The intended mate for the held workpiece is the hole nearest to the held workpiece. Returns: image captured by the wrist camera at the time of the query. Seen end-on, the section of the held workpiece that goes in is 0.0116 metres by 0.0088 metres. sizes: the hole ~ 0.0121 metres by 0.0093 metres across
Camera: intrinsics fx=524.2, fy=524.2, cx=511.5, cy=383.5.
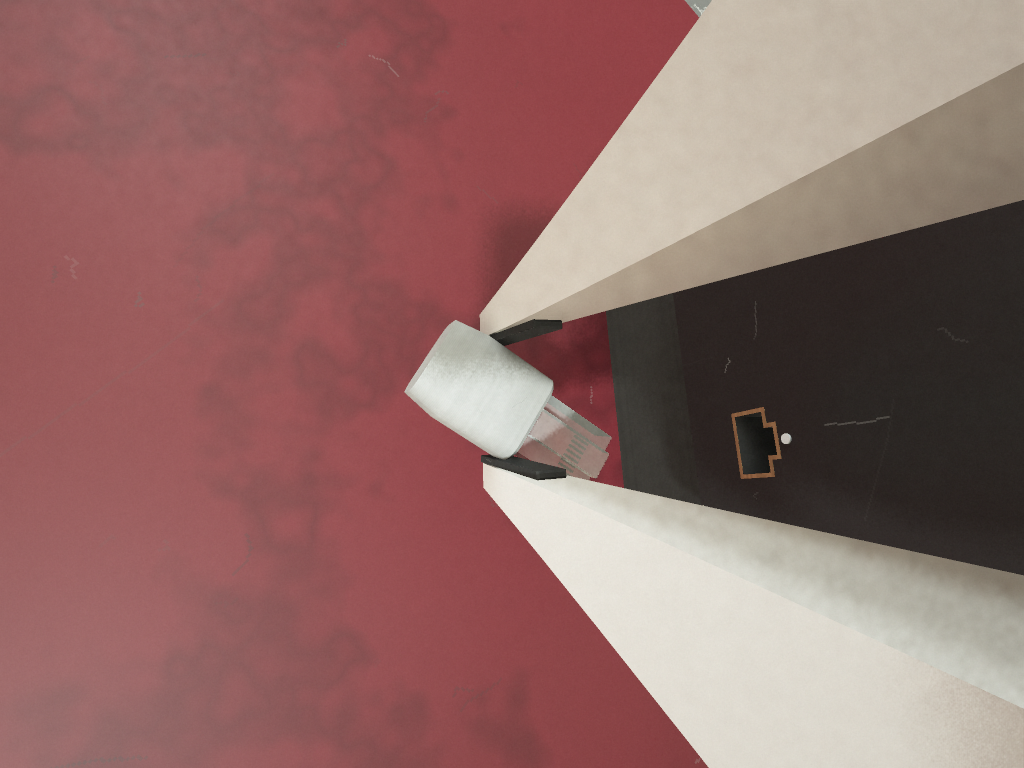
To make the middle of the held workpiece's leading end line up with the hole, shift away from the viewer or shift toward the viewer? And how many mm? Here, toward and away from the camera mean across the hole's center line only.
Toward, 3 mm
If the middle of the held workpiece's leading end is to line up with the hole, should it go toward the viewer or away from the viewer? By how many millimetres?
Toward, 3 mm
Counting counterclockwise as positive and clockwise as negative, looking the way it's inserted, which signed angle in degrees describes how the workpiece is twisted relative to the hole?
-10.2°
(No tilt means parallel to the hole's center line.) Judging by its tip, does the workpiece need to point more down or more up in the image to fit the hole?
up
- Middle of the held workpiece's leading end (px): (589, 463)
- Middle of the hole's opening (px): (752, 443)
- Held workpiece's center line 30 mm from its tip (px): (455, 373)
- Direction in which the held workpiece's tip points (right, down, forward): [0.80, 0.55, 0.24]
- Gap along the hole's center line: 36 mm
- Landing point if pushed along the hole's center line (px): (741, 457)
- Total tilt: 32.6°
